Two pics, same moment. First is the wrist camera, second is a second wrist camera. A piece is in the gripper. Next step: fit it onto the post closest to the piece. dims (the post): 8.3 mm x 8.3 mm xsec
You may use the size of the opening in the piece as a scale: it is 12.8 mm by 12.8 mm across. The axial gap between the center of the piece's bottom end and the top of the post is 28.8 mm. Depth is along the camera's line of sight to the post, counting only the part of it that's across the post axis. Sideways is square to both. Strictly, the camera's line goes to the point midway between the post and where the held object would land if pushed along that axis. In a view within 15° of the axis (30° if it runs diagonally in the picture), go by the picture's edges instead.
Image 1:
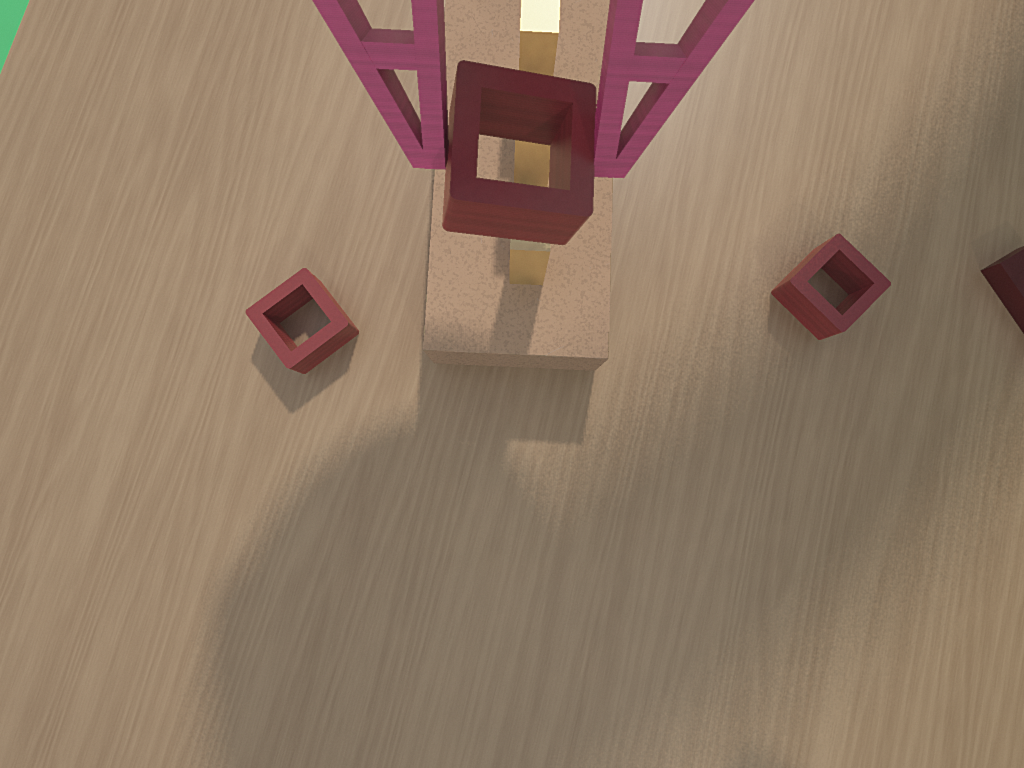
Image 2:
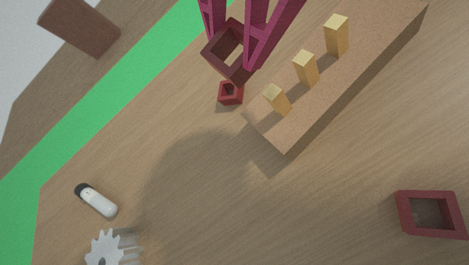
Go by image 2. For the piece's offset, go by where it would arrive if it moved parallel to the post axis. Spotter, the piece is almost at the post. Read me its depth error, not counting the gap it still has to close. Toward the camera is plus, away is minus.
-3.6 mm

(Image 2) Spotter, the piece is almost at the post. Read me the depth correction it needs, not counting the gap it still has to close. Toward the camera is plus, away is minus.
+3.6 mm

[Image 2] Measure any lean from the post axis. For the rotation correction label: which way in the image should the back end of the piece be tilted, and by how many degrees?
Left, 3.2°

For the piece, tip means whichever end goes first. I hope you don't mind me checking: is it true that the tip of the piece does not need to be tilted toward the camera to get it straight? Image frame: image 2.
No

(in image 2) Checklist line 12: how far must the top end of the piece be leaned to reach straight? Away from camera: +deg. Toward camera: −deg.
10.7°

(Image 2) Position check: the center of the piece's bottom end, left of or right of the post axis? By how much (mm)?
left, 4.0 mm

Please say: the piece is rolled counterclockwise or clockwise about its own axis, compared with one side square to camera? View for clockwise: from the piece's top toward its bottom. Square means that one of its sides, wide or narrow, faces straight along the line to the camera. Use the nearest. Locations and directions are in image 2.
counterclockwise
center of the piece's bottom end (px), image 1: [508, 178]
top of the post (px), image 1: [531, 231]
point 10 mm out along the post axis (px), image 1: [533, 211]
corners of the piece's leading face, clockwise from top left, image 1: [449, 108], [571, 128], [567, 246], [441, 231]
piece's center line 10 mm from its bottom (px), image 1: [523, 145]
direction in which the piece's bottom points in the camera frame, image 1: [-0.21, 0.11, 0.97]
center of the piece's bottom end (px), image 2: [239, 61]
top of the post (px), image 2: [271, 91]
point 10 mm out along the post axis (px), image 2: [265, 82]
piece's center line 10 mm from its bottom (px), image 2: [231, 48]
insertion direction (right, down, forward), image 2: [0.49, 0.32, 0.81]
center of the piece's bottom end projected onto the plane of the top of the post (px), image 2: [262, 91]
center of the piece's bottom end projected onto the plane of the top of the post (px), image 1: [508, 243]

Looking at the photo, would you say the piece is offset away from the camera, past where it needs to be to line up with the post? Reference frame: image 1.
No

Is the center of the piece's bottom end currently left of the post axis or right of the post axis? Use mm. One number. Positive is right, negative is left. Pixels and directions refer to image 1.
-4.5
